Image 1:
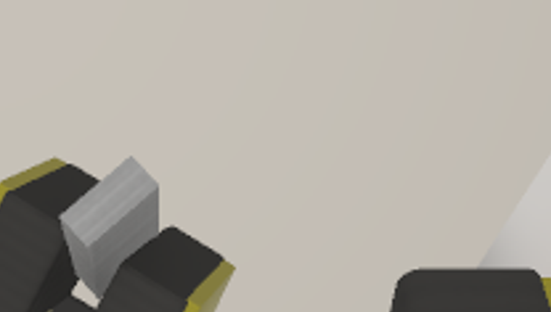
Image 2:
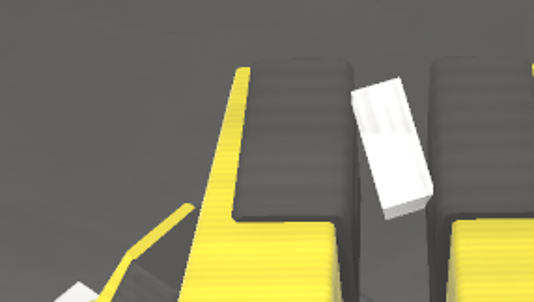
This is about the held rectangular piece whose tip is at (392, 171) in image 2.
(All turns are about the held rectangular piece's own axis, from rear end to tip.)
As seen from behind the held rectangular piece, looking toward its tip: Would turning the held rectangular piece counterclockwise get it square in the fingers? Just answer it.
no

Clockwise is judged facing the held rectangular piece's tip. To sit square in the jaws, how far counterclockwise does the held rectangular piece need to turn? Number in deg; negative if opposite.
16
